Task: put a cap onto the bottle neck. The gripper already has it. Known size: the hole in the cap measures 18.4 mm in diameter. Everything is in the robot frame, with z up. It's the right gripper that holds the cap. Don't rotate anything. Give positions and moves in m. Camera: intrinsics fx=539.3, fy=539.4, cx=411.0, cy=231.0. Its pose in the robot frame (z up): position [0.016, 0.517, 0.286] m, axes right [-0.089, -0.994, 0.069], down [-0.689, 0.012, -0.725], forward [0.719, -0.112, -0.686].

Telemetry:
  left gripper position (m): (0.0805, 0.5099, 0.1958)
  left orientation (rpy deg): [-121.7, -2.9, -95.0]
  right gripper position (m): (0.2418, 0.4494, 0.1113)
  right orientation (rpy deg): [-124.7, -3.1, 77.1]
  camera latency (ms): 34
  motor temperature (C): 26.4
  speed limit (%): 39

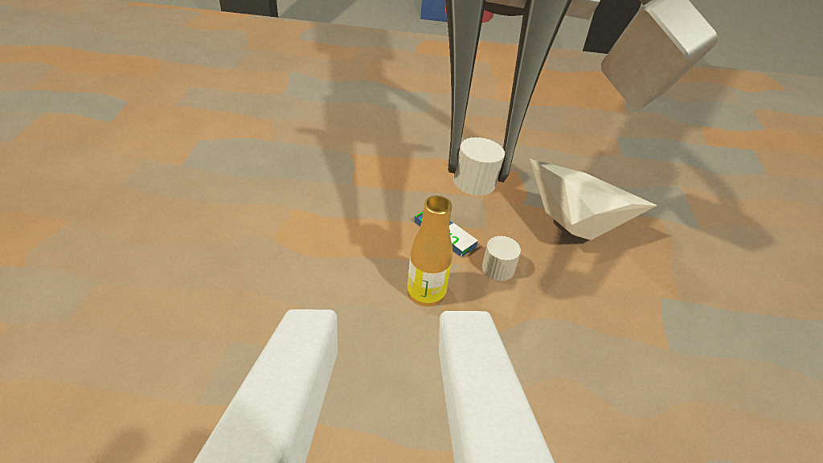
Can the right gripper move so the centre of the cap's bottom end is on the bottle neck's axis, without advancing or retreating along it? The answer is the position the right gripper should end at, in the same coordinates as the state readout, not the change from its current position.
(0.2494, 0.4664, 0.1113)
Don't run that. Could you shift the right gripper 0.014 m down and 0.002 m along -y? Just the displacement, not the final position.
(0.0000, -0.0020, -0.0140)
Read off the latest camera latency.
34 ms
